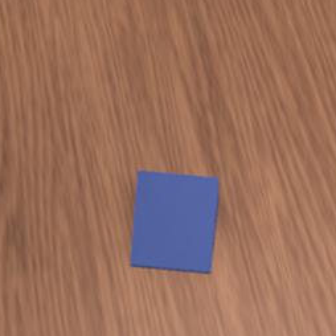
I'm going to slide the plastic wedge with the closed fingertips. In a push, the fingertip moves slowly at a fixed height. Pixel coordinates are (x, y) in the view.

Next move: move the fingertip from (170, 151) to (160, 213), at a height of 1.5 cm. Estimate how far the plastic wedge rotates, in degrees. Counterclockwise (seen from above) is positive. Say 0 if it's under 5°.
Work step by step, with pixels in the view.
In the view, it goes mostly down.
The center of mass is at (176, 216).
The push's line passes left of the center of mass.
Pushing down, left of the center of mass, turns it counterclockwise.
Answer: 26
